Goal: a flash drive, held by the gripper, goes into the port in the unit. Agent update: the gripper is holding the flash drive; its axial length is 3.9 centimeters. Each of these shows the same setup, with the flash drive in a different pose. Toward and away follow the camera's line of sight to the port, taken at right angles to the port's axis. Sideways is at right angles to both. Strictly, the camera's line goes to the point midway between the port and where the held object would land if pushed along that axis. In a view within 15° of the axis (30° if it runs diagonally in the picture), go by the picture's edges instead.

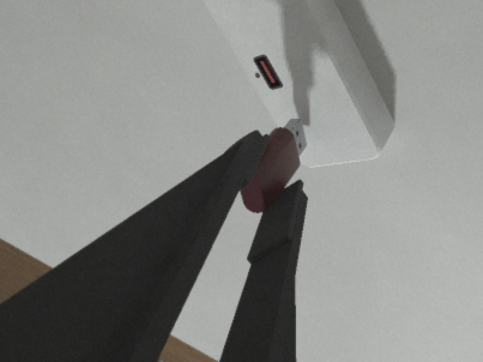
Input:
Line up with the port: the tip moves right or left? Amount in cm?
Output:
Left, 2.4 cm

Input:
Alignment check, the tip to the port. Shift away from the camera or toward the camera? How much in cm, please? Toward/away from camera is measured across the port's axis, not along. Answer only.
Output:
Toward, 0.9 cm

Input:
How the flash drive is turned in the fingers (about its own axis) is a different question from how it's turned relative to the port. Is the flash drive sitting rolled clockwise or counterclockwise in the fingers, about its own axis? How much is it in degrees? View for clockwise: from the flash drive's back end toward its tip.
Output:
Clockwise, 26°

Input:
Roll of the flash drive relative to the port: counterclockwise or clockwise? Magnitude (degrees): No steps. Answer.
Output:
Clockwise, 16°

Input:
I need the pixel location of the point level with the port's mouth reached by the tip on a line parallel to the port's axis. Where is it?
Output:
[303, 126]

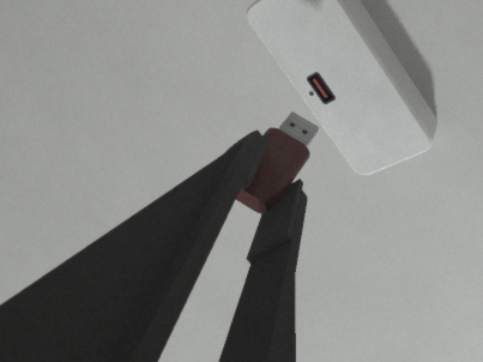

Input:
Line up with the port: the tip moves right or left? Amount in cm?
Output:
Left, 0.3 cm

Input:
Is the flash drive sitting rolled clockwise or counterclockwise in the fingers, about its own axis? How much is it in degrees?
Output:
Counterclockwise, 31°

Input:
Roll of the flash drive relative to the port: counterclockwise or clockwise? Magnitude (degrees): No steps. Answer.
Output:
Counterclockwise, 32°

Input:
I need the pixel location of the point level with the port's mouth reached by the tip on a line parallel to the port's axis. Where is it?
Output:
[328, 91]

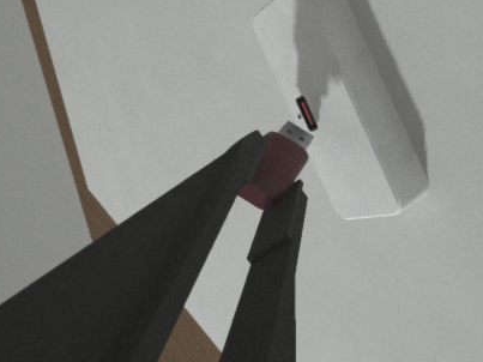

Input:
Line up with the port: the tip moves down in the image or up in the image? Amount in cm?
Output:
Up, 0.5 cm

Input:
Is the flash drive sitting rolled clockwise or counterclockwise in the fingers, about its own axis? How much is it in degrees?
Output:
Counterclockwise, 29°

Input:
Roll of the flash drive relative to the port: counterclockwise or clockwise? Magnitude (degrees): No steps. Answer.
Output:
Counterclockwise, 29°

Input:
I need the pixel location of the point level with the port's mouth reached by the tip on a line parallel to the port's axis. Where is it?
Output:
[311, 126]

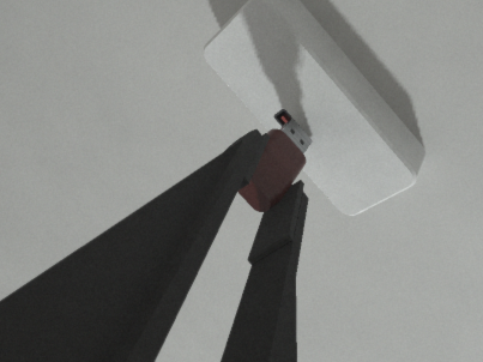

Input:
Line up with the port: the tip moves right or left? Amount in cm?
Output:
Left, 0.4 cm

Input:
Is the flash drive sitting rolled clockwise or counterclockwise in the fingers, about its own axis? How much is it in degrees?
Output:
Counterclockwise, 7°

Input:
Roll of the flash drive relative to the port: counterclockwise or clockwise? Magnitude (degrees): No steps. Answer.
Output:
Clockwise, 1°

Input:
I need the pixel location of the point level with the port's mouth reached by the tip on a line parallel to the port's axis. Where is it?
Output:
[300, 130]

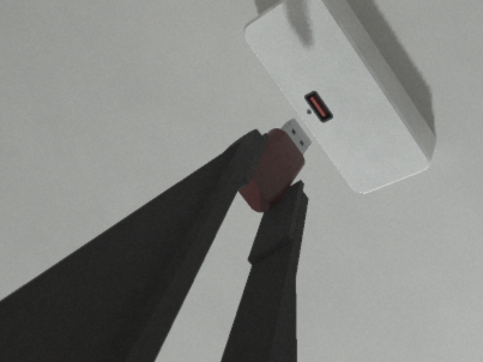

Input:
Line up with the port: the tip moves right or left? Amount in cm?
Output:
0.0 cm

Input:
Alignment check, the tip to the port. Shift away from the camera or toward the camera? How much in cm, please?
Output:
0.0 cm

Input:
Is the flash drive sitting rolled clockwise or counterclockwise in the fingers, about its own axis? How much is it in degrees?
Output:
0°

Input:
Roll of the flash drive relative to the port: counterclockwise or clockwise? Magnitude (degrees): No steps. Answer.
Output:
0°

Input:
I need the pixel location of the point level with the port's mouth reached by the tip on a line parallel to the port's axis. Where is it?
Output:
[318, 106]

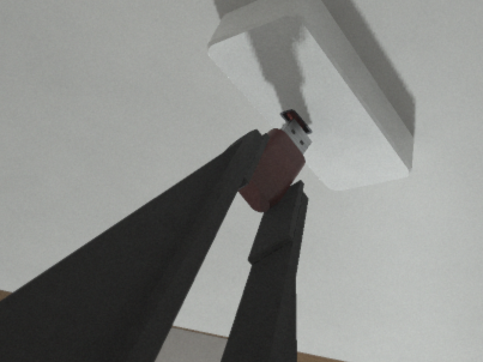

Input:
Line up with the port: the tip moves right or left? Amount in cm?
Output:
Left, 0.2 cm

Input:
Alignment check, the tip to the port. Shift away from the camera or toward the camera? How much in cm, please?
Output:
Toward, 0.2 cm

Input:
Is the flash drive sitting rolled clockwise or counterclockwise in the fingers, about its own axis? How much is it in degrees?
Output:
Counterclockwise, 2°

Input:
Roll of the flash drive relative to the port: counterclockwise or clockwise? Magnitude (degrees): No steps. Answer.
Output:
Counterclockwise, 12°

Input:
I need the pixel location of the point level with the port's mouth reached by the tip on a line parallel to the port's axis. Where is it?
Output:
[300, 127]

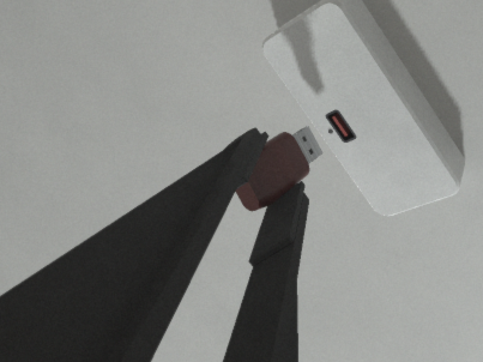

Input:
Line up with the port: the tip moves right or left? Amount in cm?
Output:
Right, 0.6 cm

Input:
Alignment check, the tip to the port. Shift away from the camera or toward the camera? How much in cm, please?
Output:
Toward, 0.4 cm

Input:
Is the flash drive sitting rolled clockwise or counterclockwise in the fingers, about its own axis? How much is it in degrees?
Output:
0°

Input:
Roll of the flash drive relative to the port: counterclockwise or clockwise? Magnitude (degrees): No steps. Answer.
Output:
0°

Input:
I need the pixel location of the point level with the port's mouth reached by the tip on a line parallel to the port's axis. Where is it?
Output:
[323, 125]

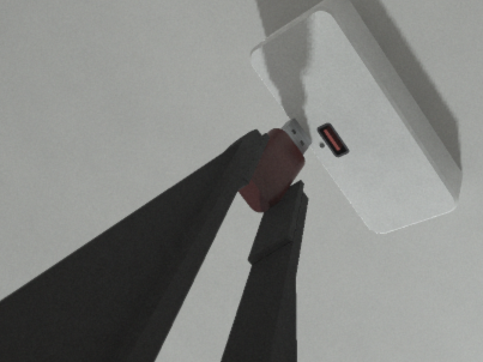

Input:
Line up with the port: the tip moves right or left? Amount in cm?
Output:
Right, 1.2 cm

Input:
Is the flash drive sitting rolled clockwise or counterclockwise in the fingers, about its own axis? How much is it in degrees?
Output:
0°

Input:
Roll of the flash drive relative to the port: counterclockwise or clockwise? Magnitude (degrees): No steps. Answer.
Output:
0°

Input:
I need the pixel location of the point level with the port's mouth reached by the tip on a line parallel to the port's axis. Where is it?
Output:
[299, 131]
